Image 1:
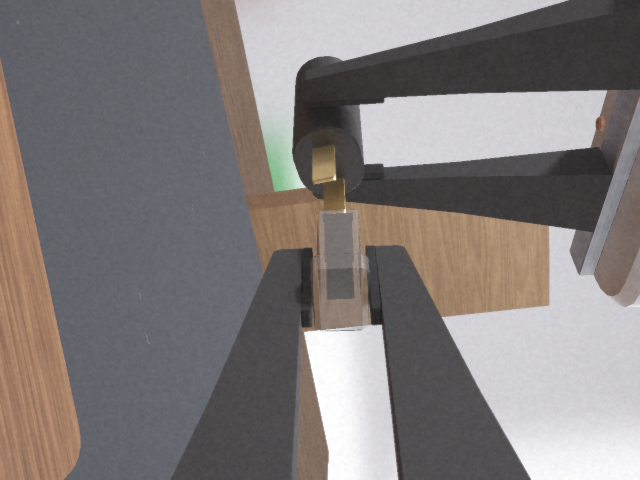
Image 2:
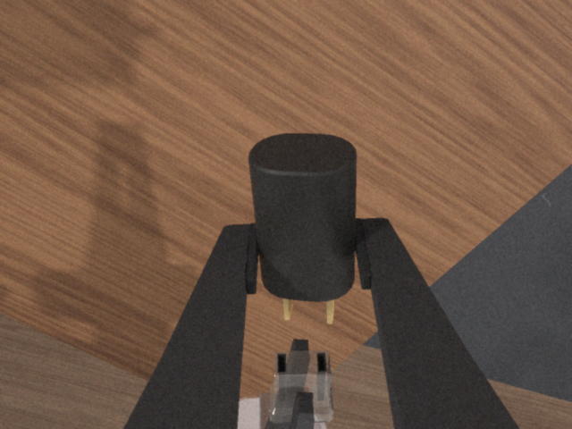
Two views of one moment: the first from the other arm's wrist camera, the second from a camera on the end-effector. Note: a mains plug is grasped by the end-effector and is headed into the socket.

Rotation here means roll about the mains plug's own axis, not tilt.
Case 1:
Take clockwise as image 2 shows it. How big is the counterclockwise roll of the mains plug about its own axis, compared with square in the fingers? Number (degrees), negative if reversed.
-10
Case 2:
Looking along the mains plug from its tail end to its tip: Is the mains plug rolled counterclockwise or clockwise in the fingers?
clockwise
